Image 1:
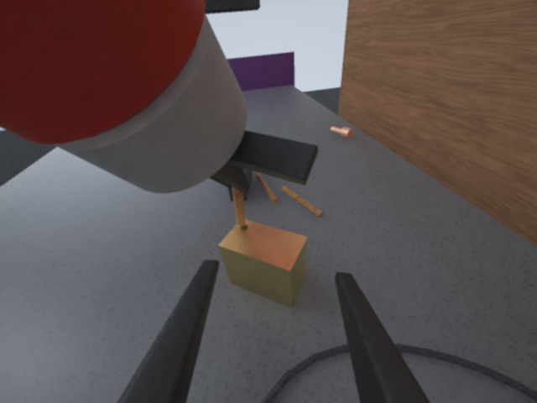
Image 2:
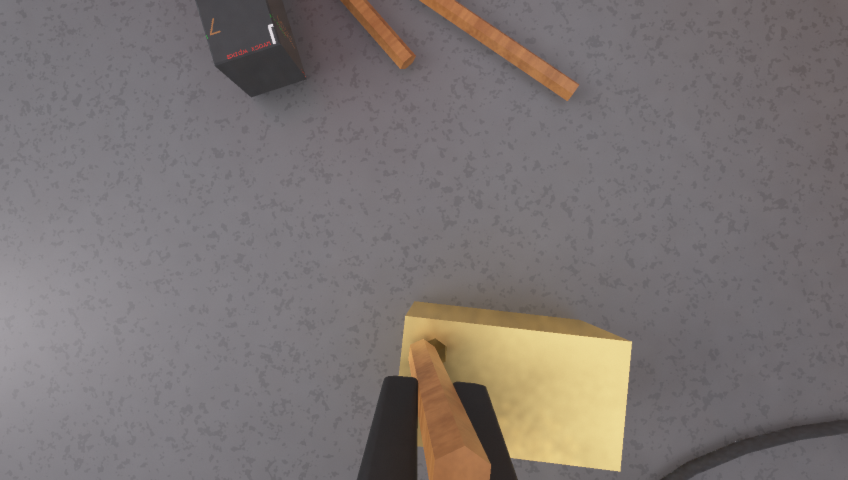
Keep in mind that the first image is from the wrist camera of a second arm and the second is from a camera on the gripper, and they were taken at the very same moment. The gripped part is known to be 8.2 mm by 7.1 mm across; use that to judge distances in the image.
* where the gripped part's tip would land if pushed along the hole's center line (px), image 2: x=422, y=350
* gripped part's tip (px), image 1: x=240, y=223

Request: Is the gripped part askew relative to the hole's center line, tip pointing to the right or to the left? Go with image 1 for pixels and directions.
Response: left

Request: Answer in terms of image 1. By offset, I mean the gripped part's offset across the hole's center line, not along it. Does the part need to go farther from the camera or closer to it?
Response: Closer to the camera, by 2.4 mm.
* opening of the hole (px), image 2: x=433, y=352
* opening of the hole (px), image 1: x=244, y=227
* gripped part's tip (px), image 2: x=421, y=353
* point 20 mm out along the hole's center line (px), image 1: x=240, y=210
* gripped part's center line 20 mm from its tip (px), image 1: x=239, y=206
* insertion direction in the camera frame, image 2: [0.04, 0.05, 1.00]

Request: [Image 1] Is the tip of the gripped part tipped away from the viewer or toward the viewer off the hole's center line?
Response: away

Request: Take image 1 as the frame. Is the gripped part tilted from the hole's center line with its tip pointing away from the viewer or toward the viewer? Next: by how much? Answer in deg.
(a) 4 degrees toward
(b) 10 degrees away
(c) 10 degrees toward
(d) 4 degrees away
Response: d
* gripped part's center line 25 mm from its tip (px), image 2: x=428, y=374
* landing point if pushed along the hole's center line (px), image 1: x=241, y=226

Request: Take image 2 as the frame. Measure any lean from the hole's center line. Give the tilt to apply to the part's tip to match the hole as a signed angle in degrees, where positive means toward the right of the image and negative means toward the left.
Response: +6°

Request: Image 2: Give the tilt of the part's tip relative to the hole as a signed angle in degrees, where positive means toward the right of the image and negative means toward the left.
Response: -6°

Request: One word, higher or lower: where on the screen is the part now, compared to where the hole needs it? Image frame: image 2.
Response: higher

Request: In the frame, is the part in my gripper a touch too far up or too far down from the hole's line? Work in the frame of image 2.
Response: up
